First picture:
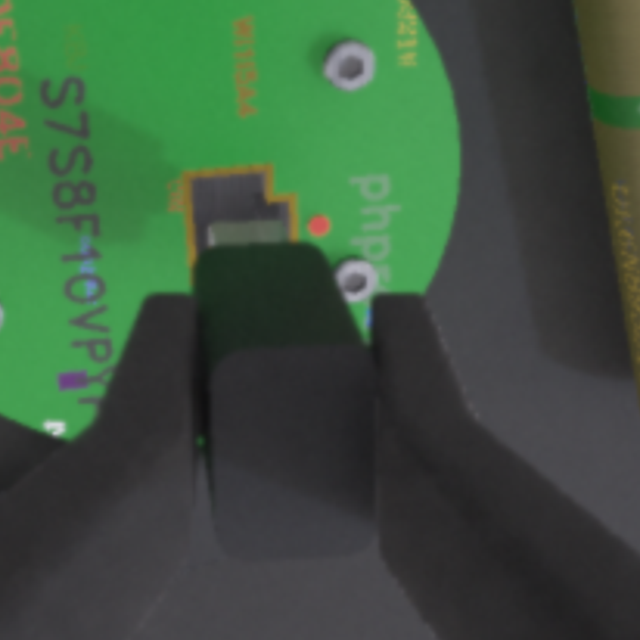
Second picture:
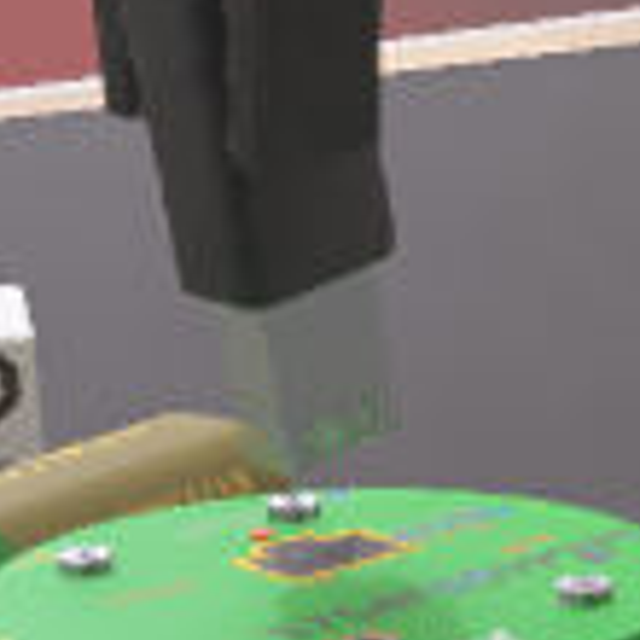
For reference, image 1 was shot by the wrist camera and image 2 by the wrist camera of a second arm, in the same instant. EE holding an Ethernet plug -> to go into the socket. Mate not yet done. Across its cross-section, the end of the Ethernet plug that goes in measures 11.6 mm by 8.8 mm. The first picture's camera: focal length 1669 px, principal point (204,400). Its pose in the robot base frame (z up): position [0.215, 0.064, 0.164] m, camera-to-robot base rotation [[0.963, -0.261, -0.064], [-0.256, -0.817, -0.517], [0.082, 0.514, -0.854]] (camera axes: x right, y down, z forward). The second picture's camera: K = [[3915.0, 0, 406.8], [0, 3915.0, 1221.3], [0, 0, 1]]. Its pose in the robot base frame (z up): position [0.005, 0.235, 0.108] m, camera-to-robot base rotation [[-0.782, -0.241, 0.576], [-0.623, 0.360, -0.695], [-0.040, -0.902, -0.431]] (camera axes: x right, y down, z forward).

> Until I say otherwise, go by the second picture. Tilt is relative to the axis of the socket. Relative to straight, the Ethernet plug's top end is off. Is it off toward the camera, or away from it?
toward
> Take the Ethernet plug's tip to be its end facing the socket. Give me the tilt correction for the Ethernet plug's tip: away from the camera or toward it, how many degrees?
Toward the camera, 7°
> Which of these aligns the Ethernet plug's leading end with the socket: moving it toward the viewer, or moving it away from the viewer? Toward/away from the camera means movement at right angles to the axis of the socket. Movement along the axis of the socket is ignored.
Toward
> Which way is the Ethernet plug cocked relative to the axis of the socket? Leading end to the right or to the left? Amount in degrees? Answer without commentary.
Right, 8°
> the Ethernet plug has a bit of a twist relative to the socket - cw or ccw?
cw
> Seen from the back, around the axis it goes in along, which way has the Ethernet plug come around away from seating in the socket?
Clockwise
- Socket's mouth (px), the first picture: (231,232)
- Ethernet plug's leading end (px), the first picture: (246,281)
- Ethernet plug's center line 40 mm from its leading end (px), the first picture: (292,444)
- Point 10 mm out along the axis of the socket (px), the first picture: (241,279)
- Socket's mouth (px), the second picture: (326,555)
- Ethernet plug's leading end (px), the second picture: (323,445)
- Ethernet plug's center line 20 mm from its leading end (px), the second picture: (278,211)
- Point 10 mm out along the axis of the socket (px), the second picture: (320,437)
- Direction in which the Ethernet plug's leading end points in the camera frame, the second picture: [0.17, 0.83, 0.54]
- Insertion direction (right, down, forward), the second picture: [0.04, 0.90, 0.43]
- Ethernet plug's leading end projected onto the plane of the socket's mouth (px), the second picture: (328,552)
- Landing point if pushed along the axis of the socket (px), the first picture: (237,239)
